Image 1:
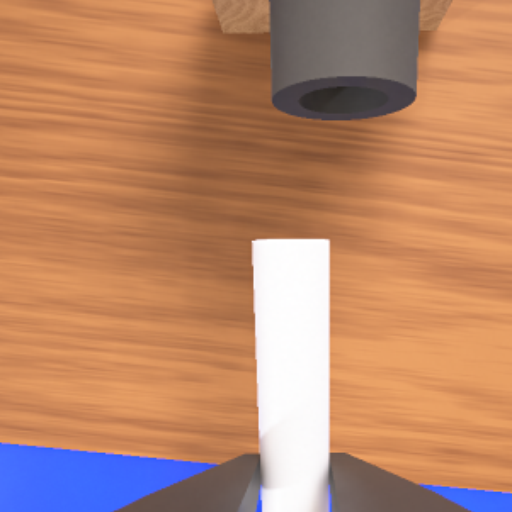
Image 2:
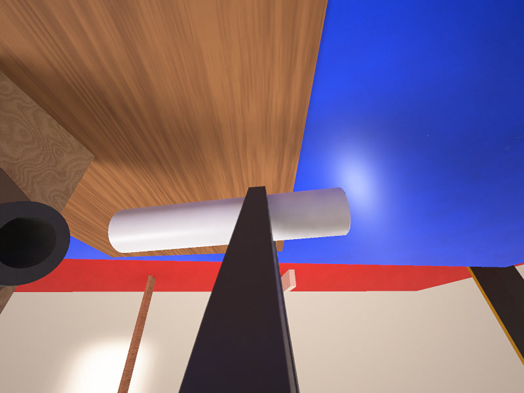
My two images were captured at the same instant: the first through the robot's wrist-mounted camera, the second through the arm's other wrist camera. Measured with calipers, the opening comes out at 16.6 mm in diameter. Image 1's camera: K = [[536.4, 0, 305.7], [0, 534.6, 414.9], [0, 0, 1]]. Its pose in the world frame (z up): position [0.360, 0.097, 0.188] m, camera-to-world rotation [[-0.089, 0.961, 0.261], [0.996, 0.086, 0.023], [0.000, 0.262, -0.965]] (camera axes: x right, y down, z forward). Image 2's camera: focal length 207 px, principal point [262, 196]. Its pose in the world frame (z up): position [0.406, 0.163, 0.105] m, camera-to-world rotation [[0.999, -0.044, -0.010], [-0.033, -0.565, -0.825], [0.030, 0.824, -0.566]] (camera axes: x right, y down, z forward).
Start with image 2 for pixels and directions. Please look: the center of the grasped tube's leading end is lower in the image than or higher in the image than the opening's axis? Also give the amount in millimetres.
0.7 mm higher
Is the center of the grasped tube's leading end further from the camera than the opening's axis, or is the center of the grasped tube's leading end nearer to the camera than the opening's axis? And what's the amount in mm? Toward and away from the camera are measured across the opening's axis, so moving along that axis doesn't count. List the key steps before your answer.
Image 2: tip at [126, 230], opening at [28, 241]
Image 1: tip at [290, 240], opening at [343, 101]
Let g be the gap along the axis, d the offset away from image 2's camera, and s the offset downward in image 2
s ≈ -0.7 mm
In image 2 it looks 24.1 mm out along the axis: 0.59 g + 0.81 d = 24.1
In image 1 it looks 24.9 mm out along the axis: 0.97 g + 0.11 d - 0.24 s = 24.9
Solving: g = 24.1 mm, d = 12.2 mm
So: 12.2 mm further
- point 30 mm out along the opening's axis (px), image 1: [342, 268]
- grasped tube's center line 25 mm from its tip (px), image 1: [292, 359]
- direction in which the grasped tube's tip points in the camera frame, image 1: [-0.01, -0.96, -0.26]
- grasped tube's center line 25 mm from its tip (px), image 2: [190, 224]
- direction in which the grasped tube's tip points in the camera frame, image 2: [-0.99, 0.10, 0.09]
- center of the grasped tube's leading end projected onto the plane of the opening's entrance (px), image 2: [67, 235]
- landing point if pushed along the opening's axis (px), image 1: [288, 111]
